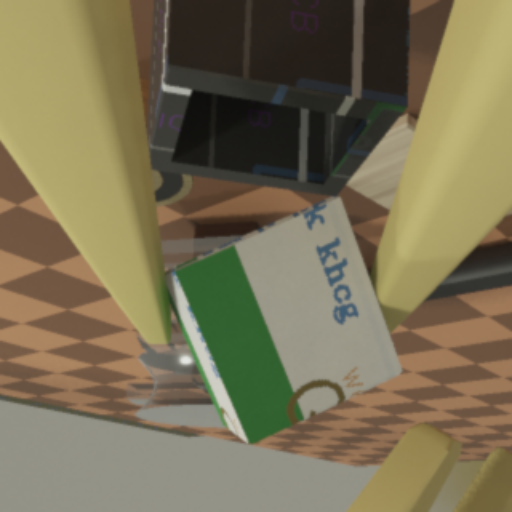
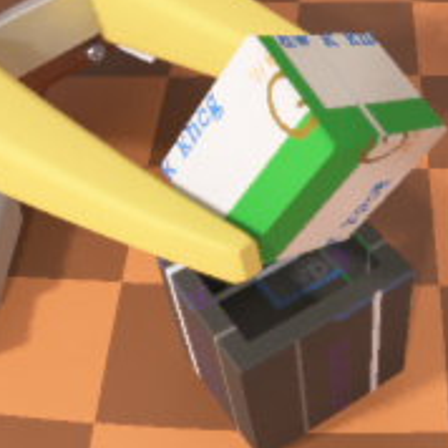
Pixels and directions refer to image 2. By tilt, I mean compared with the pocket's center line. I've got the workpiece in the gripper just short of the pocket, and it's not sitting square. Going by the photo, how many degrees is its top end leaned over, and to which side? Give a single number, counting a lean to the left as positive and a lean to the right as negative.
-34°

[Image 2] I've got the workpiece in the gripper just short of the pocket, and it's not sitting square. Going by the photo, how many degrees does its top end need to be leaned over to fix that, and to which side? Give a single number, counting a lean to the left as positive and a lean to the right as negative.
34°

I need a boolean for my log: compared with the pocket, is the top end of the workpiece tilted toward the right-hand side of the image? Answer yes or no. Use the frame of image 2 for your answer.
yes

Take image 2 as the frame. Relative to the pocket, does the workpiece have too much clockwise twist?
No.

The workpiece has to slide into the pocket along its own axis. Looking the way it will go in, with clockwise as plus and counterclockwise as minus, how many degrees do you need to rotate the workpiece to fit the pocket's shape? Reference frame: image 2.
+4°

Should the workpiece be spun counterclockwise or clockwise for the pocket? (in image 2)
Clockwise

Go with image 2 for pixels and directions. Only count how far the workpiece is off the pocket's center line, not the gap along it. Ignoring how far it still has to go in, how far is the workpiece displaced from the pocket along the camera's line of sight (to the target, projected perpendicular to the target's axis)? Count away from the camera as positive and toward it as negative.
-0.9 mm

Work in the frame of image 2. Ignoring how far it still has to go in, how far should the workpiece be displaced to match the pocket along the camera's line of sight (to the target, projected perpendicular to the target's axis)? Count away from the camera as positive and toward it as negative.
+0.9 mm

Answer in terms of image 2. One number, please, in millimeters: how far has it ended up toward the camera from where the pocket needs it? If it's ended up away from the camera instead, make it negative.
+0.9 mm

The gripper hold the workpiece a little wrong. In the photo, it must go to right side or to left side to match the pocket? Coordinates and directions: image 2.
Right side

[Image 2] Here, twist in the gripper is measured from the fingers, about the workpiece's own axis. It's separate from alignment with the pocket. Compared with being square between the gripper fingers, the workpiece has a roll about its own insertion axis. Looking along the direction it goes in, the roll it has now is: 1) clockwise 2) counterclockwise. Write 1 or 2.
1

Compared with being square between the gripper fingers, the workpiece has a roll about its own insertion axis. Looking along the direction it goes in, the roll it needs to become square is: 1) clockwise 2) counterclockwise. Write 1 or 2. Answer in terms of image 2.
2
